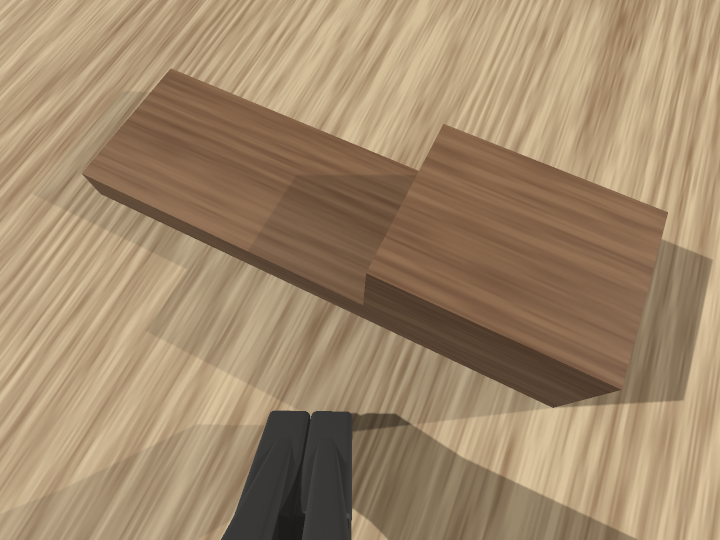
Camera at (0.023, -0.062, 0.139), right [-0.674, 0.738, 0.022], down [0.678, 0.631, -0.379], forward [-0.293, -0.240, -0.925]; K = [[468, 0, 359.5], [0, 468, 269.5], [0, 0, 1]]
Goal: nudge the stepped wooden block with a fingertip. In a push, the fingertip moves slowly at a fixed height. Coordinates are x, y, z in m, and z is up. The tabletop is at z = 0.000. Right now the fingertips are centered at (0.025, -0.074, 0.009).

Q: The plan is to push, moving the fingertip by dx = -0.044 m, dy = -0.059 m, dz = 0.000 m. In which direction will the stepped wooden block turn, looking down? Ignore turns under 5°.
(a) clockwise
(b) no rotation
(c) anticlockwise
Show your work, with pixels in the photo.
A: The push goes from (310, 438) to (276, 196).
In the photo, it goes mostly up.
The center of mass is at (407, 237). Projected to the push's height, it's at (405, 244).
The push's line passes left of the center of mass.
Pushing up, left of the center of mass, turns it clockwise.
Answer: a
